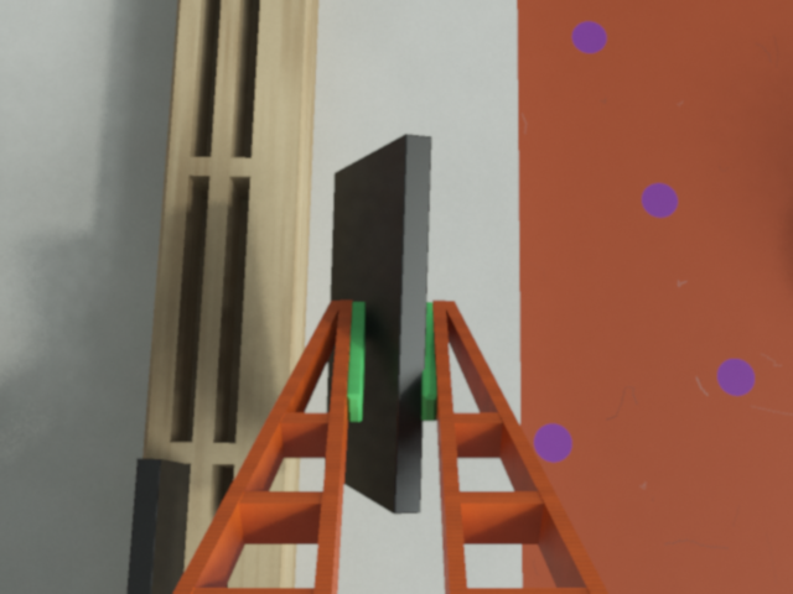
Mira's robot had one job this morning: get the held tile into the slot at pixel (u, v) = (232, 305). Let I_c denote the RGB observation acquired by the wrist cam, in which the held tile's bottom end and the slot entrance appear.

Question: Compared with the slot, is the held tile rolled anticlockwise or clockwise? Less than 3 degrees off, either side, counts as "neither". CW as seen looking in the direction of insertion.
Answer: neither

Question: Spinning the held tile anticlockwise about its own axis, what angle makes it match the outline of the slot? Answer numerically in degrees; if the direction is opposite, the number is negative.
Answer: -1

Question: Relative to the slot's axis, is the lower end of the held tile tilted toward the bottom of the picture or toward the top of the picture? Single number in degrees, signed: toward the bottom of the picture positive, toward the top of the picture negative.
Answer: -10

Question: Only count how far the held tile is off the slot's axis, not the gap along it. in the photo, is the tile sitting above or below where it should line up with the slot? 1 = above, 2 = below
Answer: 2

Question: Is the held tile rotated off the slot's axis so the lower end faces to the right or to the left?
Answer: left

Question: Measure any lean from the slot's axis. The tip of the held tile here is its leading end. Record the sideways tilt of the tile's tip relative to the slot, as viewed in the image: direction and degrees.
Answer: Left, 19°

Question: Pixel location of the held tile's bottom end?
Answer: [339, 322]

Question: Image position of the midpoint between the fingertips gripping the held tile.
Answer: [392, 313]

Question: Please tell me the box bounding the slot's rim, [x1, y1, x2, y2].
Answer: [213, 176, 250, 443]

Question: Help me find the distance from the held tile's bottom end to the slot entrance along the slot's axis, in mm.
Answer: 16 mm

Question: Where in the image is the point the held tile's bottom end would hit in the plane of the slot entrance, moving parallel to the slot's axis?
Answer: [344, 337]
